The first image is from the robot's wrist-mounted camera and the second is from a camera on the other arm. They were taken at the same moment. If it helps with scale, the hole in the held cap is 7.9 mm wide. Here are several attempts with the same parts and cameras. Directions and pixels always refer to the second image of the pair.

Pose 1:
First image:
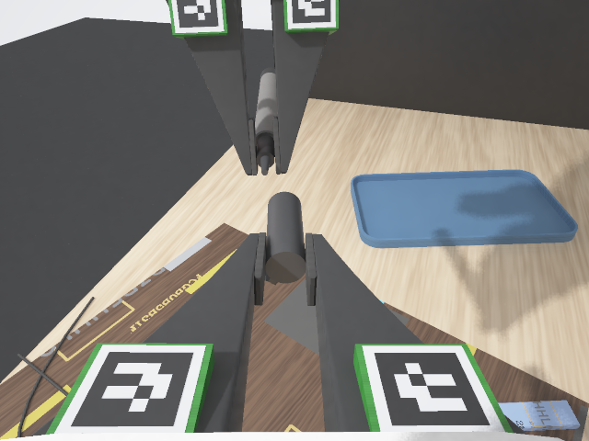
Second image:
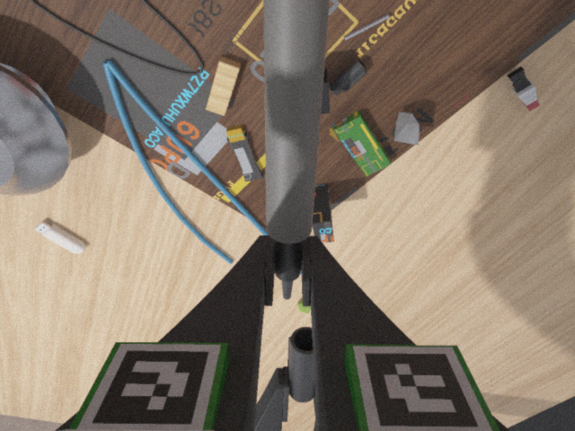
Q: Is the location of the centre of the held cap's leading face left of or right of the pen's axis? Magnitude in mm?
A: right, 6 mm
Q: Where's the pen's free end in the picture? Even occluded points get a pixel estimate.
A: (286, 296)
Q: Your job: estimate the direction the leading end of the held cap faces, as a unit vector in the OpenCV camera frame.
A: [0.03, -0.79, -0.62]
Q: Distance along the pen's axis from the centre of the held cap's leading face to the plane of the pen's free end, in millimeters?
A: 21 mm

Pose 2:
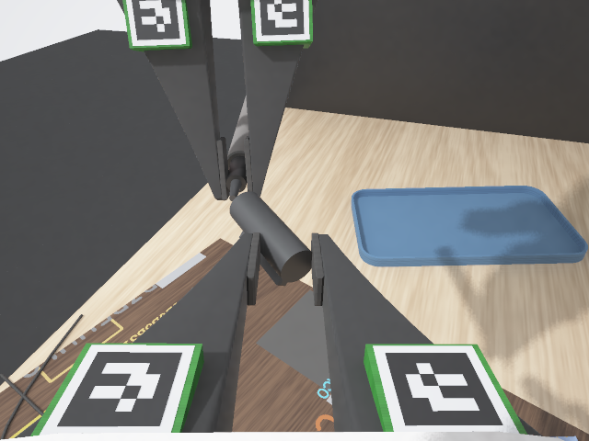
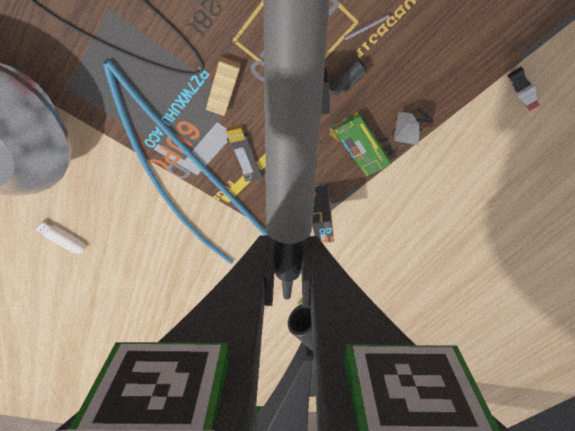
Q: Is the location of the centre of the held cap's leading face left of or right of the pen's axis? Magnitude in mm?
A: right, 5 mm
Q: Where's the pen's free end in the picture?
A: (286, 296)
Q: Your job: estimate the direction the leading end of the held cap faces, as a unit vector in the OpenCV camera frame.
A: [-0.49, -0.59, -0.64]
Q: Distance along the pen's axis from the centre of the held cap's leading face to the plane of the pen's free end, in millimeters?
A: 8 mm

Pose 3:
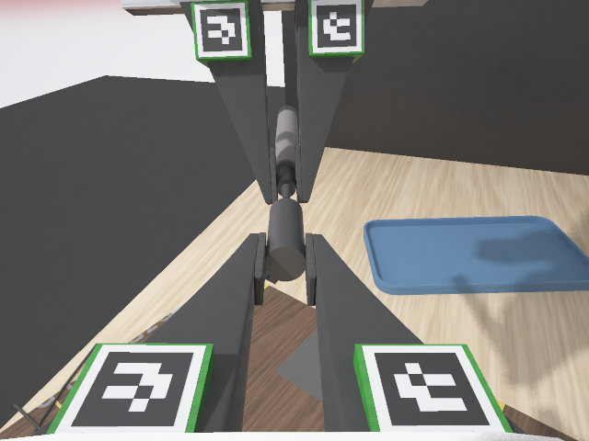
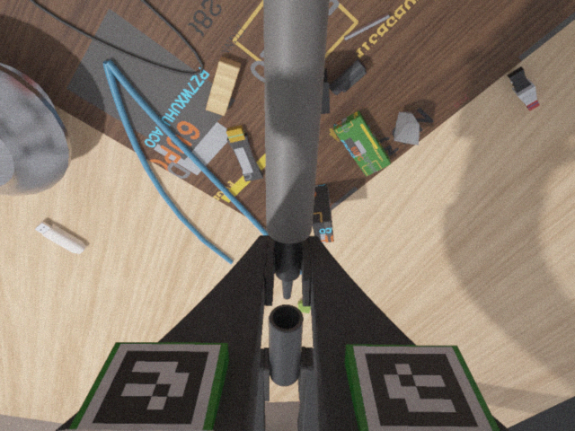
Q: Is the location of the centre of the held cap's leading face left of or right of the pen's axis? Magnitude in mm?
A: 0 mm
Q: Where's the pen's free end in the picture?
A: (286, 296)
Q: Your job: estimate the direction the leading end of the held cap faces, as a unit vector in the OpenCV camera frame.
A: [0.03, -0.79, -0.62]
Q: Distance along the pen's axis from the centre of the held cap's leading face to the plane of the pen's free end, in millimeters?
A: 9 mm

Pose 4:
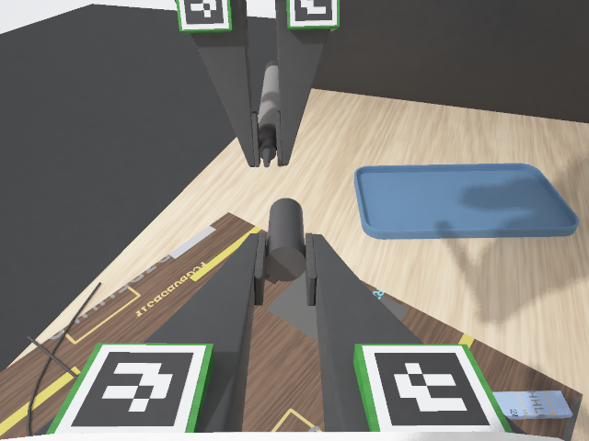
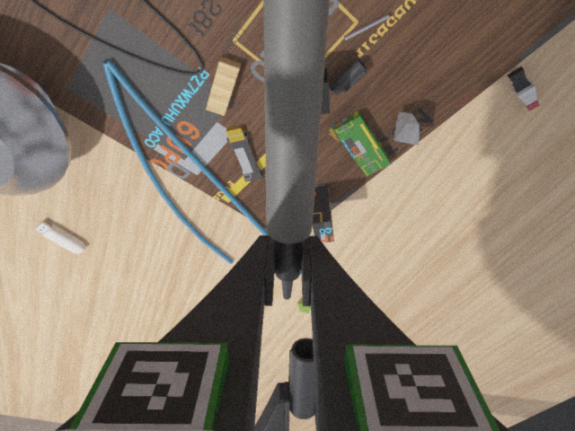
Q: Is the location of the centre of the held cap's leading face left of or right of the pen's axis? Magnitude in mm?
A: right, 7 mm
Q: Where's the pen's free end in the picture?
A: (286, 296)
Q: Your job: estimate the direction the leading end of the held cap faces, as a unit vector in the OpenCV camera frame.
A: [0.03, -0.86, -0.50]
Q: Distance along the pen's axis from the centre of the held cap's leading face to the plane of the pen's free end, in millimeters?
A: 28 mm

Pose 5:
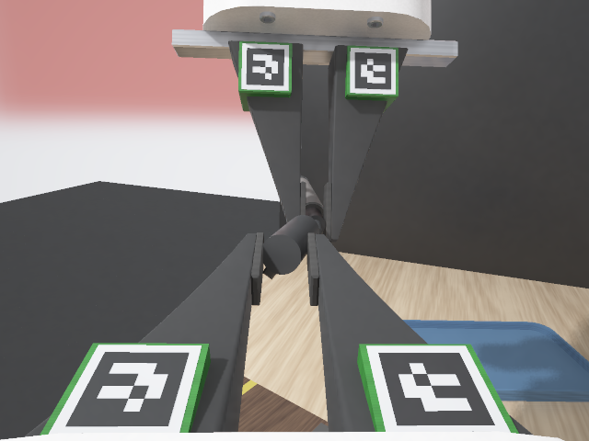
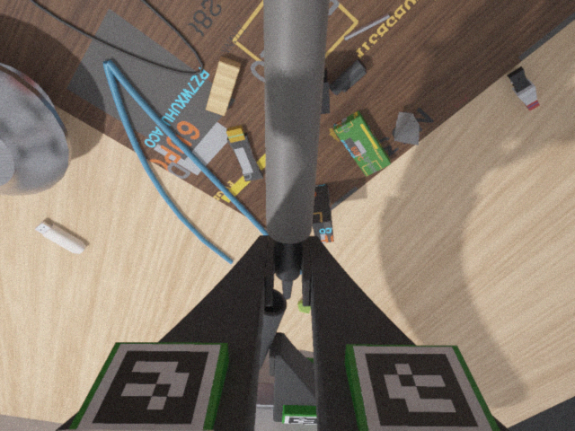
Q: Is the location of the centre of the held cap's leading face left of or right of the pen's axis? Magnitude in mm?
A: left, 5 mm
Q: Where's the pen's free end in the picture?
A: (286, 296)
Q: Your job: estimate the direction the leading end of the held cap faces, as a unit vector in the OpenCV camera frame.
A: [0.27, -0.77, -0.58]
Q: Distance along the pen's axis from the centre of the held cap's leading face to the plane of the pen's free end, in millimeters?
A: 1 mm

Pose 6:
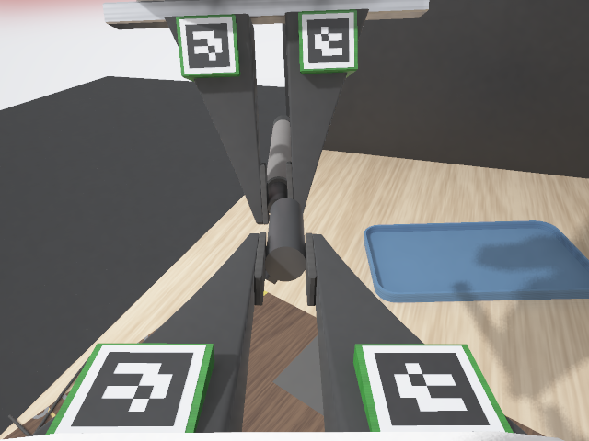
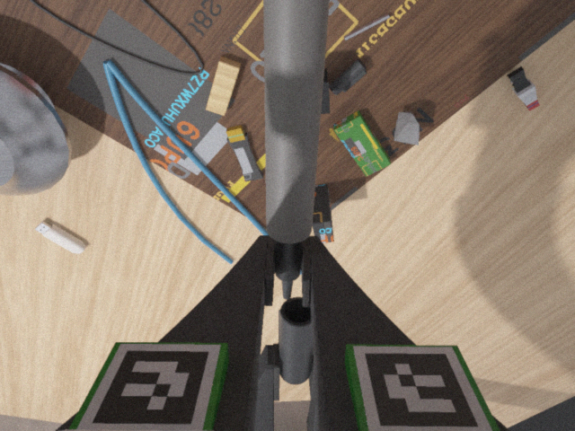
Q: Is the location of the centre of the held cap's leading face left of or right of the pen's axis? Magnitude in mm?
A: right, 3 mm
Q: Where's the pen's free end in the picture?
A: (286, 296)
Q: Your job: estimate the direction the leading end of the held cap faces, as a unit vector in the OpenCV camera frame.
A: [0.03, -0.79, -0.62]
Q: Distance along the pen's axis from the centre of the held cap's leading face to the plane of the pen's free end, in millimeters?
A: 1 mm
